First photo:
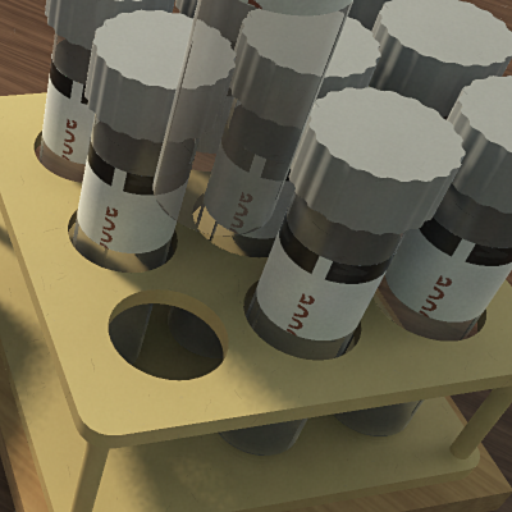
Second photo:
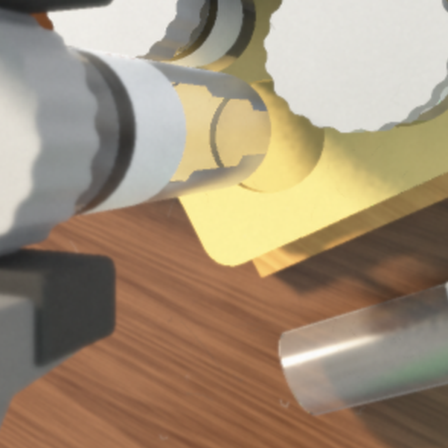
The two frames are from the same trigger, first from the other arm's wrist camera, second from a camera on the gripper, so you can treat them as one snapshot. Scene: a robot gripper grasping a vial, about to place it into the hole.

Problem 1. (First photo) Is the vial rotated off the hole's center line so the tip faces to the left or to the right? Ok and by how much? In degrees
0°
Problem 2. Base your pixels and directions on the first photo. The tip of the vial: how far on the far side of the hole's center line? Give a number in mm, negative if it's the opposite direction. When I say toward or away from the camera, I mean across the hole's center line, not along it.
1.4
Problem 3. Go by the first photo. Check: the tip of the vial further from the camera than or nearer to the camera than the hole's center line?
further
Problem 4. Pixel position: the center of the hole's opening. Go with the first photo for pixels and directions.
(168, 333)
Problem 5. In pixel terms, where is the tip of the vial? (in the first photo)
(212, 198)
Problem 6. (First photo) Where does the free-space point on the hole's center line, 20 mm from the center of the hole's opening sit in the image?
(188, 267)
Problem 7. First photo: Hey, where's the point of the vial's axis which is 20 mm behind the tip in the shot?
(239, 109)
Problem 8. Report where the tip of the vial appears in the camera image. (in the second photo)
(212, 131)
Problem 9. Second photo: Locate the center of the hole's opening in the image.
(264, 136)
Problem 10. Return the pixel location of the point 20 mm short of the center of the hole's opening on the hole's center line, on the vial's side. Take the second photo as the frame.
(237, 137)
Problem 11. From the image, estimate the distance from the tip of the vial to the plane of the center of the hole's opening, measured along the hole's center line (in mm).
37.2 mm
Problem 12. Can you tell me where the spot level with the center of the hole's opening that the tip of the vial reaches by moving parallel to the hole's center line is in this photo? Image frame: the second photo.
(266, 130)
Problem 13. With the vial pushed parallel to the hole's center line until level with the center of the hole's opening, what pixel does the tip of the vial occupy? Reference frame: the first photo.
(171, 329)
